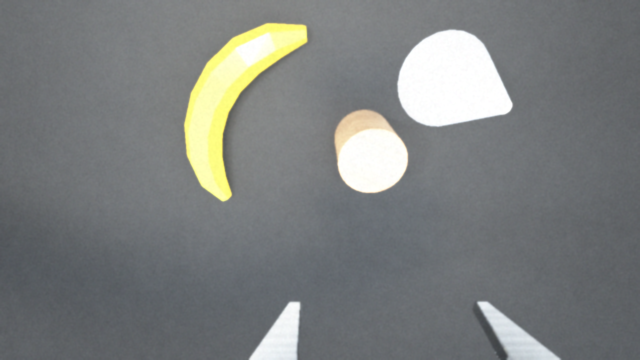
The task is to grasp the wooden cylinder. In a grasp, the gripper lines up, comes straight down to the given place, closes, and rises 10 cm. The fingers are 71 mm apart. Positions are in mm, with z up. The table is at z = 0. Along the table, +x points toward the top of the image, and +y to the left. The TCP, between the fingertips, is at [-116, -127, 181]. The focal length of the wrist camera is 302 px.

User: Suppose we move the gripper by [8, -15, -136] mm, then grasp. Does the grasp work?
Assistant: Yes.

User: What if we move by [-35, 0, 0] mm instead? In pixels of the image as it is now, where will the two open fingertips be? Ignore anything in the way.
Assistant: [303, 358] and [456, 358]

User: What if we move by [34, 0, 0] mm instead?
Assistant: [298, 239] and [494, 239]
